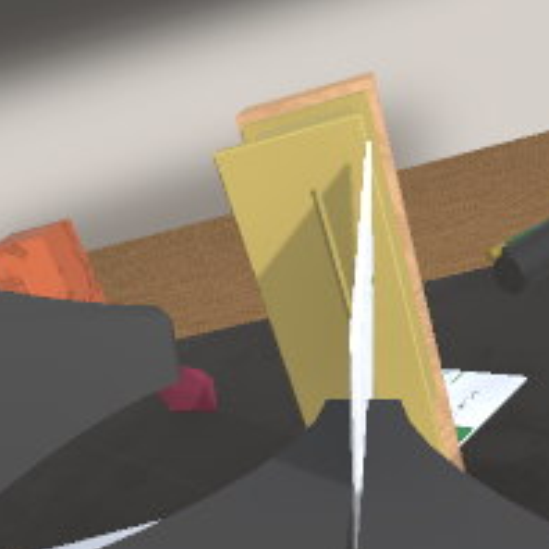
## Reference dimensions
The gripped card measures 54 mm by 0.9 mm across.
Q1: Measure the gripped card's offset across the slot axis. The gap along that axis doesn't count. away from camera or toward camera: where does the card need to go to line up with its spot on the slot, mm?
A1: away from camera, 9.2 mm

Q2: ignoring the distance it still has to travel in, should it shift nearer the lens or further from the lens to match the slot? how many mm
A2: further from the lens, 9.2 mm

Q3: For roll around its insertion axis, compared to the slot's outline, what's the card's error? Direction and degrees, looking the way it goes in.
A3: Clockwise 14°

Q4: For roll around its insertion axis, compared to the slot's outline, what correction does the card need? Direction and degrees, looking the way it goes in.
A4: Counterclockwise 14°

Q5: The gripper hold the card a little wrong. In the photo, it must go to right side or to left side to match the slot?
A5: Left side

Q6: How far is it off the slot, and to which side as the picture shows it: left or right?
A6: 2.9 mm to the right

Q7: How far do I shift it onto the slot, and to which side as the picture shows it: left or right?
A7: 2.9 mm to the left

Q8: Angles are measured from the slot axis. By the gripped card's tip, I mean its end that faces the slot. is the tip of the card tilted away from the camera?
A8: no

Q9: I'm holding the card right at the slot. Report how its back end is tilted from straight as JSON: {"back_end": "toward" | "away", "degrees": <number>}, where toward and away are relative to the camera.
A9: {"back_end": "away", "degrees": 2}

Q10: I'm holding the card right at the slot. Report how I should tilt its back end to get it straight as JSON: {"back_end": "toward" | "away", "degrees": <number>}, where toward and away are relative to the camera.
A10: {"back_end": "toward", "degrees": 2}
